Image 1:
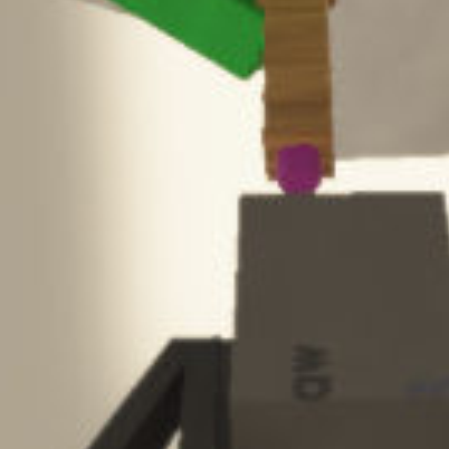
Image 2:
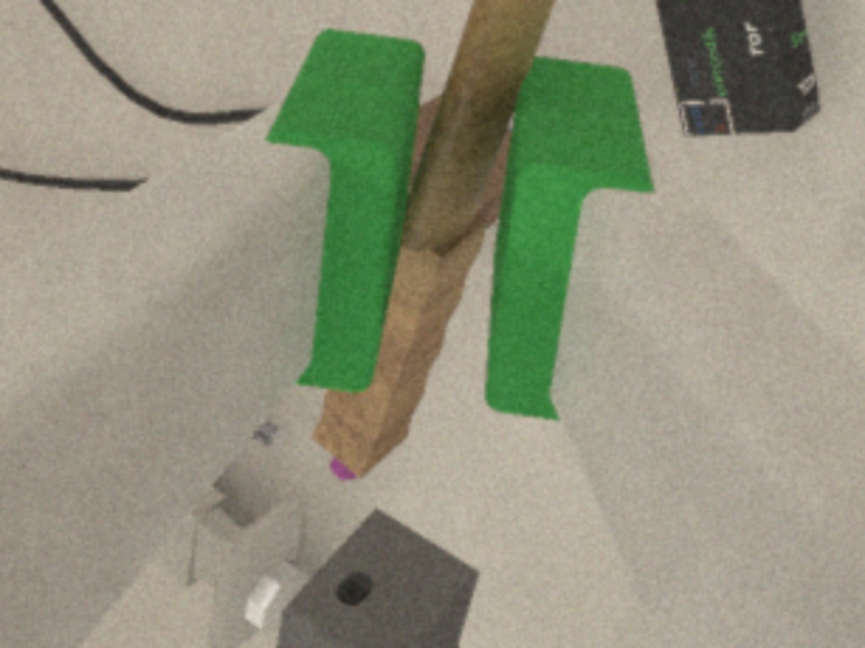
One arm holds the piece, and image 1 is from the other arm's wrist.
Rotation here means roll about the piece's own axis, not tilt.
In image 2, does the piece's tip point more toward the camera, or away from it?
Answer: Away
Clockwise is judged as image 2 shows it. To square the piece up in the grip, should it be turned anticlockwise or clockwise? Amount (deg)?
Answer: Anticlockwise, 31.2°
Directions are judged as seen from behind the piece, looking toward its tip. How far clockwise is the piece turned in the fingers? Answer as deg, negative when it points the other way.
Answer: 31.2
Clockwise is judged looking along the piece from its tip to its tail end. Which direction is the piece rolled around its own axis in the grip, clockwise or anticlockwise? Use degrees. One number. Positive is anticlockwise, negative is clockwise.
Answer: 31.2
